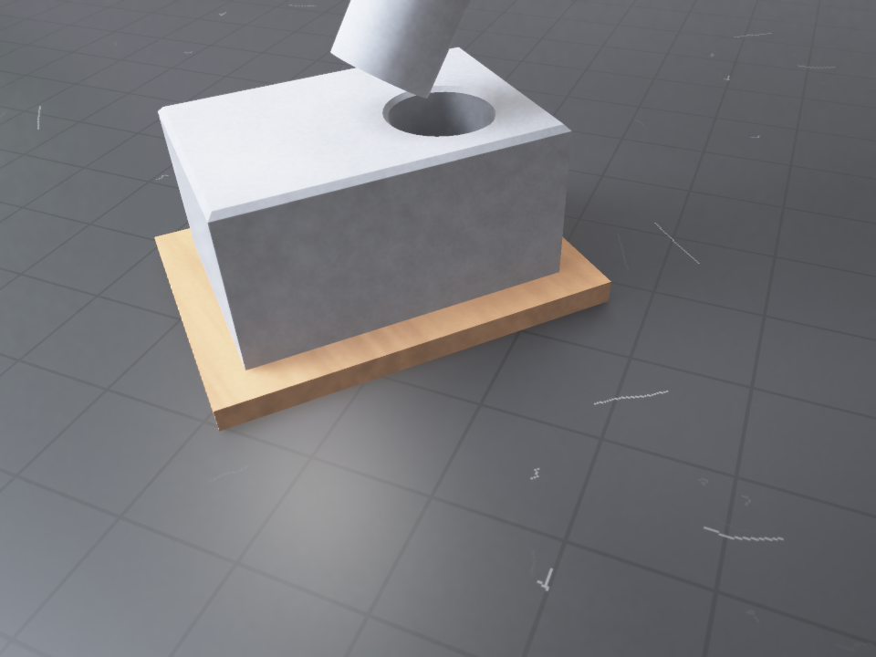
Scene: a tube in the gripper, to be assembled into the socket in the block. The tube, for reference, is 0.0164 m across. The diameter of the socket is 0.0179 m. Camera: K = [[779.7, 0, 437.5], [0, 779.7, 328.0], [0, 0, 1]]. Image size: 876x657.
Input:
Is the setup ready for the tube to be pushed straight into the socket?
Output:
No. Tilt the tube's top 28° left and 19° towards the camera, pivoting on its lower end. Move the tube 10 mm right and 3 mm away from the camera. Then guide it straight in.
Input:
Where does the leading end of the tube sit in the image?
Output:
(379, 74)
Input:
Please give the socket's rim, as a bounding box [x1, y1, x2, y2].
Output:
[387, 87, 495, 134]
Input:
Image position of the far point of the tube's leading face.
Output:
(374, 68)
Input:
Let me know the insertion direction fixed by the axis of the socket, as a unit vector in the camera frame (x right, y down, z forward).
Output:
[0.03, 0.76, 0.64]
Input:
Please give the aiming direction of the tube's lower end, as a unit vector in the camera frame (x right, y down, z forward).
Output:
[-0.42, 0.85, 0.32]
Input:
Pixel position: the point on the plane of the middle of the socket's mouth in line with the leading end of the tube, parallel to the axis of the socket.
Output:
(383, 119)
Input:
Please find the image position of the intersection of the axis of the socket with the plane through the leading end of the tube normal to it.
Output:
(440, 65)
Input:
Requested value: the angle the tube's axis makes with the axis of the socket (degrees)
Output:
33°
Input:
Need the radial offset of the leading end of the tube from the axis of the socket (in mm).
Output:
10 mm
